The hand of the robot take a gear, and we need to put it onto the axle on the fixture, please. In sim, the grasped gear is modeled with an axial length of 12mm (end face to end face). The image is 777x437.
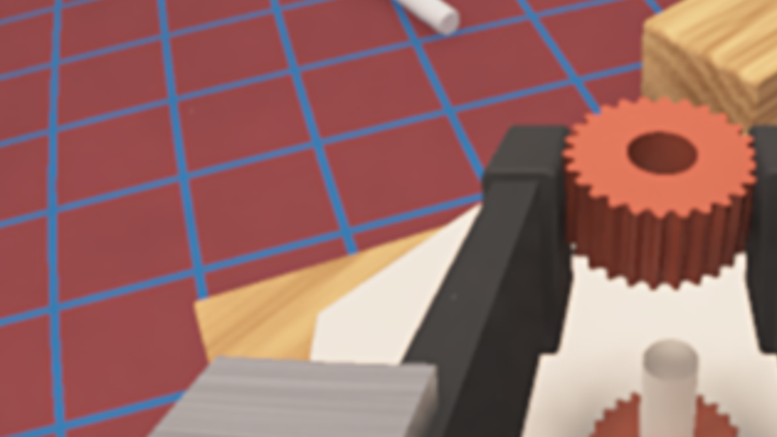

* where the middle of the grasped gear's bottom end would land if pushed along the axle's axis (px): [652, 339]
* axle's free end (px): [670, 359]
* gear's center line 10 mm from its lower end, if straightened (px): [658, 165]

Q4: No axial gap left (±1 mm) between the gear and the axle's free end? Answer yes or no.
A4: no

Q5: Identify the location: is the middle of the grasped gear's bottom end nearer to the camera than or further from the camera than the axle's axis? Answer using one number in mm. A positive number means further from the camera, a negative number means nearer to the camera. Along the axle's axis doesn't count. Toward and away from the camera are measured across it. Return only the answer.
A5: 3.6

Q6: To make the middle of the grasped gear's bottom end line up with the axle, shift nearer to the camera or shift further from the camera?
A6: nearer
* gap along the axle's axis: 21.6 mm
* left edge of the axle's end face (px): [642, 358]

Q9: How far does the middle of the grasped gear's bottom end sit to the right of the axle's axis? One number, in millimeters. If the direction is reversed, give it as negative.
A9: -2.7

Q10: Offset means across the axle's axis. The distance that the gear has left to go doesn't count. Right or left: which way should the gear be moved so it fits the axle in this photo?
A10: right
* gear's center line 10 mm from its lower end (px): [661, 163]
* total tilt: 2°
